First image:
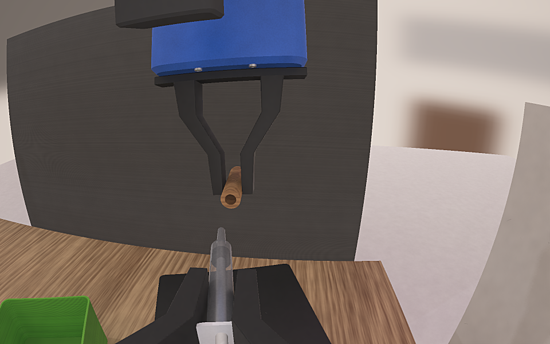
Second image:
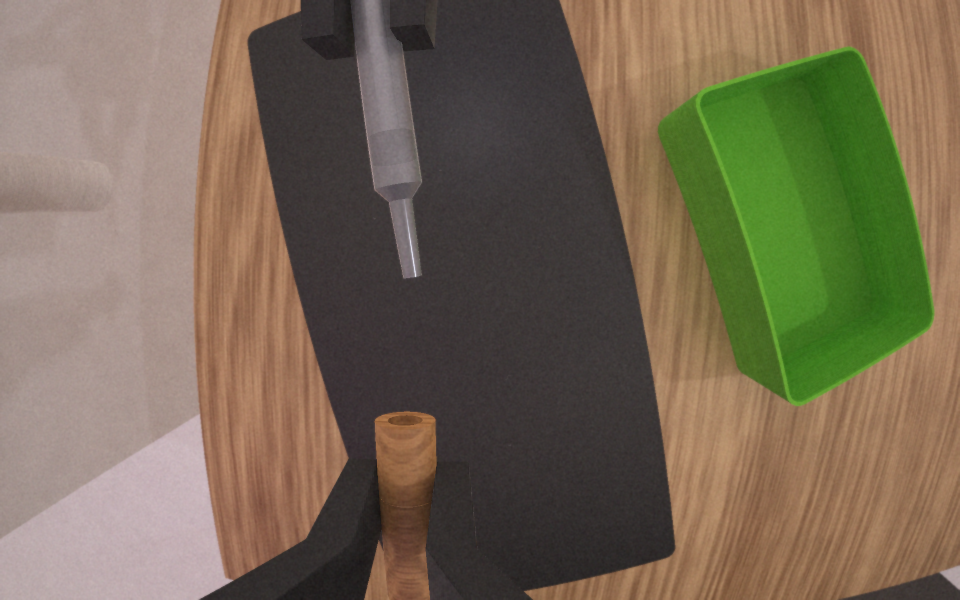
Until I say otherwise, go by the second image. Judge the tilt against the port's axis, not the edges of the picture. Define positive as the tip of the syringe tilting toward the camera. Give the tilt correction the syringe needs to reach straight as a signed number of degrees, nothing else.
3
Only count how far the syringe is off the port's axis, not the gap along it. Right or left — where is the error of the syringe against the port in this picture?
Right
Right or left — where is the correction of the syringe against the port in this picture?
Left
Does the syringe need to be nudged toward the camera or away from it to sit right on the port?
Toward it
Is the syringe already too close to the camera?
No
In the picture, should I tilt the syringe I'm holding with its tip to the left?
Yes
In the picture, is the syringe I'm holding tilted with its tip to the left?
No
